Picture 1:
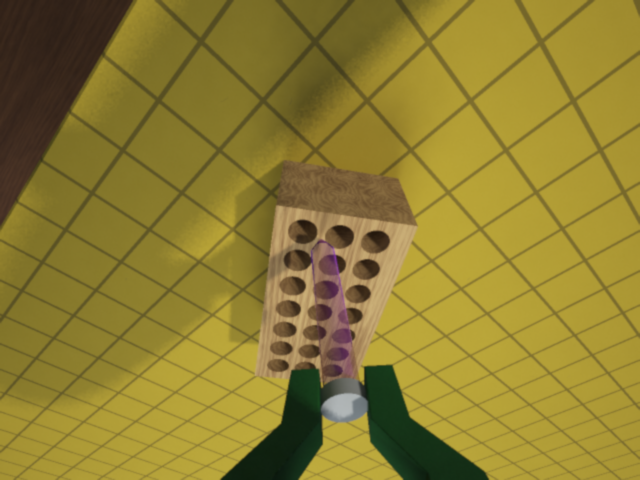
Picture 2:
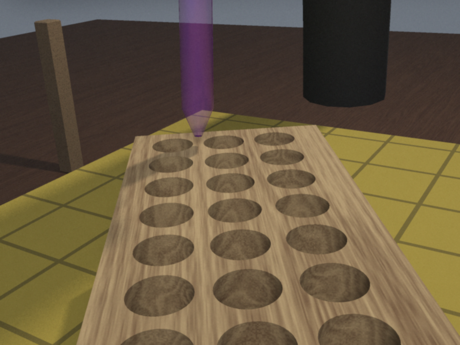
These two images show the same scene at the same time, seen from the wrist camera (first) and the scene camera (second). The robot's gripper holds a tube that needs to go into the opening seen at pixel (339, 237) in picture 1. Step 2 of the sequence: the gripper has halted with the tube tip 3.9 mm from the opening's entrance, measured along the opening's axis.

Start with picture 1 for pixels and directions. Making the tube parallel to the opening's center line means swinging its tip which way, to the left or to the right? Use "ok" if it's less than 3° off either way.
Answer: right
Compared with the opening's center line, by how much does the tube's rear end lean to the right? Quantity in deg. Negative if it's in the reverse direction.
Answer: +4
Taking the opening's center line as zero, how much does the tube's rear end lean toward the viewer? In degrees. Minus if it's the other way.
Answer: +4
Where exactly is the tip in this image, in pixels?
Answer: (321, 241)
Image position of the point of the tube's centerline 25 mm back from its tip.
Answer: (325, 268)
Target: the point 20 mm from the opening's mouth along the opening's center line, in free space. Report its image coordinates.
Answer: (341, 260)
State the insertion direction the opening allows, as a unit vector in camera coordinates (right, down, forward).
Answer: [-0.01, -0.59, 0.81]
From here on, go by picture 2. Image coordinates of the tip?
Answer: (198, 136)
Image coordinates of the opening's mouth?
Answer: (223, 142)
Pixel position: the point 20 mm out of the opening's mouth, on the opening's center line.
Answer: (221, 93)
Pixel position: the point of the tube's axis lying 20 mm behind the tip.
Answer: (197, 85)
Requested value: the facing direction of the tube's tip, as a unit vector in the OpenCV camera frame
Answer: [0.00, 0.95, 0.30]
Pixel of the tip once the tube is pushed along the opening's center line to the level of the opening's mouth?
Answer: (198, 145)
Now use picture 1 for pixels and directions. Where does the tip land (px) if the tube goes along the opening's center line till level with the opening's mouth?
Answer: (321, 237)
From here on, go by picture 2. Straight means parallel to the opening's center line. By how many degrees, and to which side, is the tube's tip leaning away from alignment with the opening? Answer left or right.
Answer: 3 degrees, left
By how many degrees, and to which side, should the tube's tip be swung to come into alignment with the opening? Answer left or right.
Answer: 3 degrees, right
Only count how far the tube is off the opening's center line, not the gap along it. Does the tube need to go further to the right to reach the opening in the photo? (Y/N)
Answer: Y
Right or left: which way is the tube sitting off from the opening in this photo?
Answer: left
